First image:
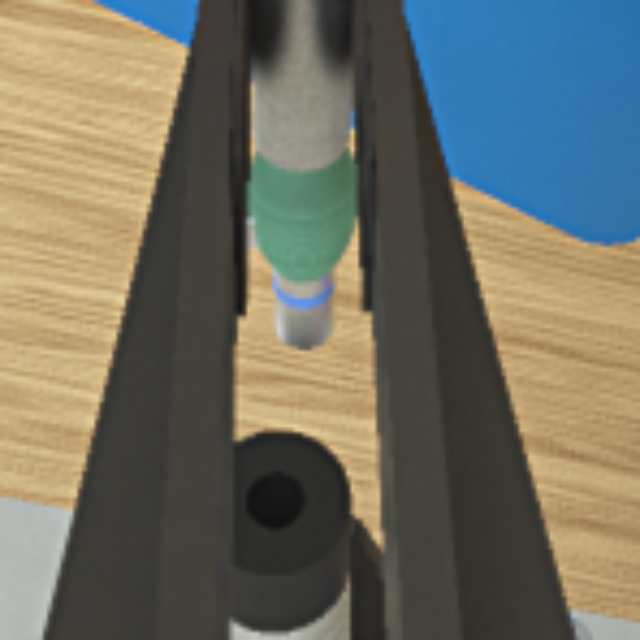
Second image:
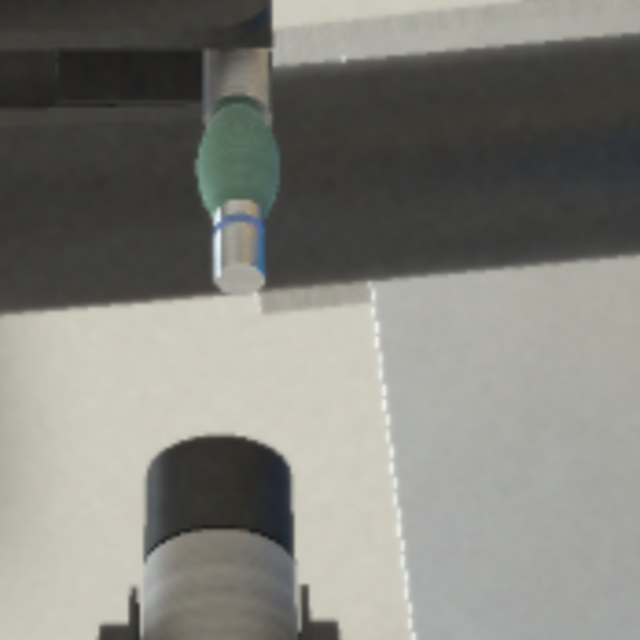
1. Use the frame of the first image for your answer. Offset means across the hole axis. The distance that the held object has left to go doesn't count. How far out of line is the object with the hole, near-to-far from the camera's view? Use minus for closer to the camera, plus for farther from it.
+2.6 mm

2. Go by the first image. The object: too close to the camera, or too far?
Too far

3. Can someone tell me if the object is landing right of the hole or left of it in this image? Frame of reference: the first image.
It's landing right of it.

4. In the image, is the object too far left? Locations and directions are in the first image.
No
